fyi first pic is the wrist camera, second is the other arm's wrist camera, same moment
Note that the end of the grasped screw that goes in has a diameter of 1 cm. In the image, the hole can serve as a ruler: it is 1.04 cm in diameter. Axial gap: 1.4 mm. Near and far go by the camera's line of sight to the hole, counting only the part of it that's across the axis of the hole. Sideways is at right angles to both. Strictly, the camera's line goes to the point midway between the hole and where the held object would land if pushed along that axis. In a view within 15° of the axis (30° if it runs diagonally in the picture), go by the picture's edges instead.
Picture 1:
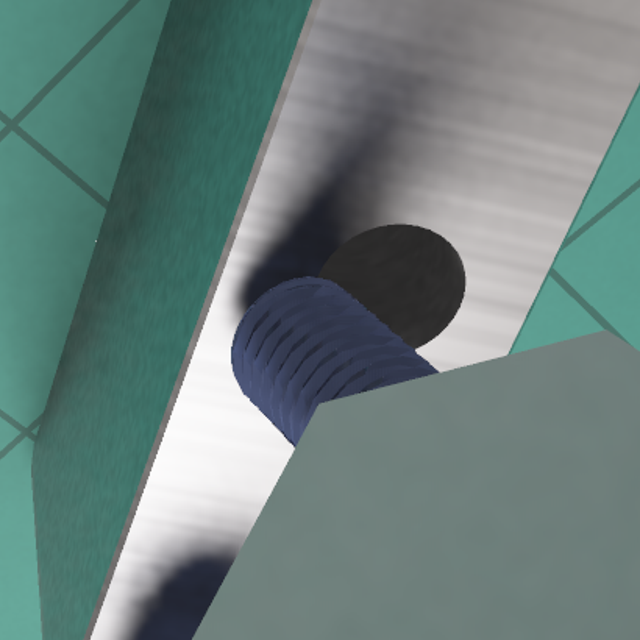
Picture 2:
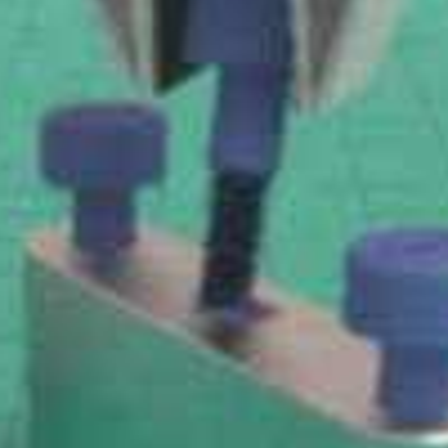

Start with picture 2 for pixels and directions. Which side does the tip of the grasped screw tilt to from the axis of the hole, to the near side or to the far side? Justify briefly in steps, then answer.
If it were straight, the grasped screw would be seen about 73° from end-on
It's seen about 89° from end-on
Its tail end leans 89 - 73 = 16° to the far side, so its tip points to the near side
Final answer: near side

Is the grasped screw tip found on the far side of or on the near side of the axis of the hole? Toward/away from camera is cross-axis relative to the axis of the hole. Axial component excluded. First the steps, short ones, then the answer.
Picture 2: tip at (222, 315), hole at (242, 311)
Picture 1: tip at (294, 341), hole at (389, 292)
Let g be the gap along the axis, d the offset away from picture 2's camera, and s the offset to the right in picture 2
s ≈ -2.7 mm
In picture 2 it looks -0.5 mm out along the axis: 0.96 g + 0.29 d = -0.5
In picture 1 it looks -7.1 mm across the axis (right is positive): 0.93 d + 0.36 s = -7.1
Solving: g = 1.5 mm, d = -6.6 mm
Final answer: near side

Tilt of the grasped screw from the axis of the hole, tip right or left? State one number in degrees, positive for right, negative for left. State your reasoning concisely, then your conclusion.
Tip at (222, 315)
30 mm back along its center line: (254, 79)
If it were straight, that would be at (227, 81)
The difference has a component of 26.9 px right
At about 7.9 px/mm, that's 26.9 / 7.9 = 3.4 mm
Its tail end leans asin(3.4 / 30) = 7° that way, so its tip points left
Final answer: -7
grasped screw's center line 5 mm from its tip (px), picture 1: (326, 372)
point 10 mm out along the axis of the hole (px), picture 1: (420, 373)
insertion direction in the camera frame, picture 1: [-0.06, -0.61, 0.79]
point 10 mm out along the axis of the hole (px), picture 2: (244, 237)
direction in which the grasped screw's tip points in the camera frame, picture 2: [-0.11, 0.97, 0.23]
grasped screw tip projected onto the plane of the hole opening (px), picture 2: (222, 326)
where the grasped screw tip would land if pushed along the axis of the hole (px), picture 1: (290, 330)

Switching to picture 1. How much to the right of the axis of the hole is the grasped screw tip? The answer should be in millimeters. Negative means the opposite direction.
-7.1

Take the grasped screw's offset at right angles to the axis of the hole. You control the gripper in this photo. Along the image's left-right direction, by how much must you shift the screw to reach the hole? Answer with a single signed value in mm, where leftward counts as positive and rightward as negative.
-7.1 mm
